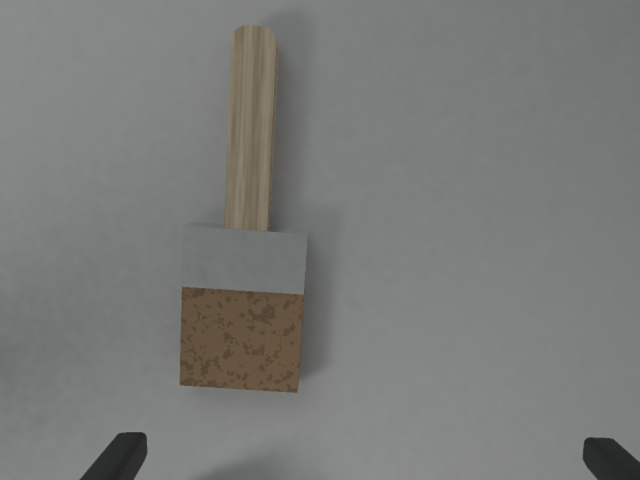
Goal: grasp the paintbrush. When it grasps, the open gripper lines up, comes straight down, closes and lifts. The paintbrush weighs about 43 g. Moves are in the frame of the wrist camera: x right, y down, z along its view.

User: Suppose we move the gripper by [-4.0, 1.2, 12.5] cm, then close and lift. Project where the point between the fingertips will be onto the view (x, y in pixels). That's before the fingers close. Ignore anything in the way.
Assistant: [253, 366]

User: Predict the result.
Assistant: It's held firmly, and lifts cleanly.
